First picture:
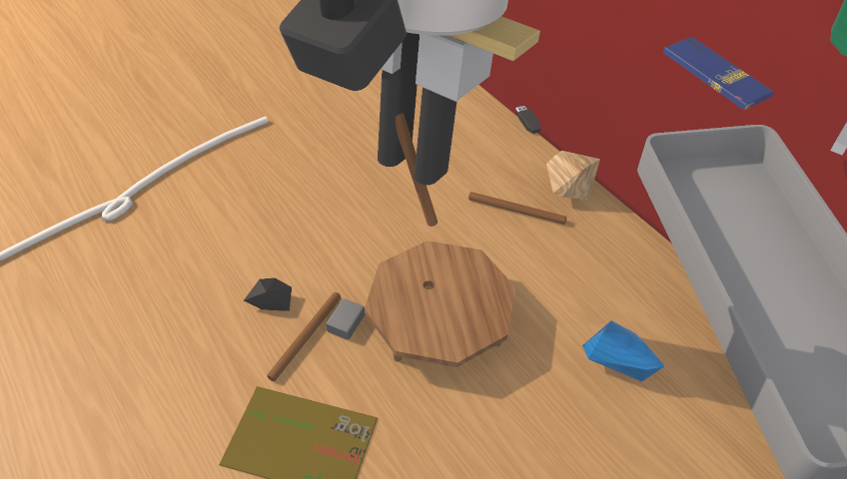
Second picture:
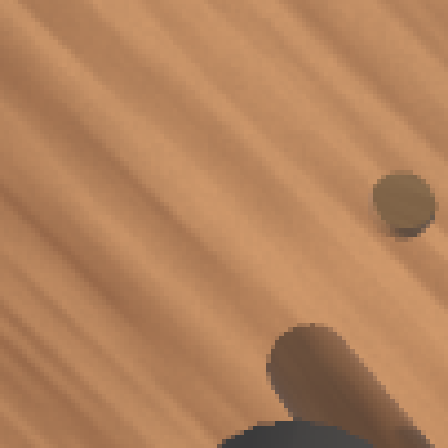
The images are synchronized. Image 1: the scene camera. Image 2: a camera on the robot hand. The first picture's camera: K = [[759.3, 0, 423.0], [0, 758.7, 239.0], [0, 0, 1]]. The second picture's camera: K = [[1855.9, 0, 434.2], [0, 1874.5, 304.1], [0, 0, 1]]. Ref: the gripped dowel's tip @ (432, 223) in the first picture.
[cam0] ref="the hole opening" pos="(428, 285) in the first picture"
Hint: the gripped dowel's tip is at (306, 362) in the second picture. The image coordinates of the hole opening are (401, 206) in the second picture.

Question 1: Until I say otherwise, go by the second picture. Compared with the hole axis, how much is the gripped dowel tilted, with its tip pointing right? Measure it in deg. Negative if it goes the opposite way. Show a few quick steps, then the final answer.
Tip at (306, 362)
10 mm back along its center line: (341, 408)
If it were straight, that would be at (287, 408)
The difference has a component of 52.5 px right
At about 15.29 px/mm, that's 52.5 / 15.29 = 3.4 mm
Its rear end leans asin(3.4 / 10) = 20° that way, so its tip points left
=> -20
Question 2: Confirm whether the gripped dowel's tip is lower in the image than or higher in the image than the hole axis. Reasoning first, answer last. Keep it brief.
Tip at (306, 362), hole at (401, 206)
Gap along the axis ≈ 57.3 mm
Pushed straight in, it lands at (377, 190)
Its miss has a component of 14.9 px up in the image
Scale that way ≈ 9.89 px/mm
Offset = 14.9 / 9.89 = 1.5 mm
=> higher
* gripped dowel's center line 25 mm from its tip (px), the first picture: (420, 186)
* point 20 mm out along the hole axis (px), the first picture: (429, 264)
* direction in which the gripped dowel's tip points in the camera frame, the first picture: [0.26, 0.78, 0.57]
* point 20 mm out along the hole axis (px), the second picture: (385, 254)
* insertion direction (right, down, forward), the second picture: [0.06, -0.27, 0.96]
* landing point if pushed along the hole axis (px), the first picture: (430, 288)
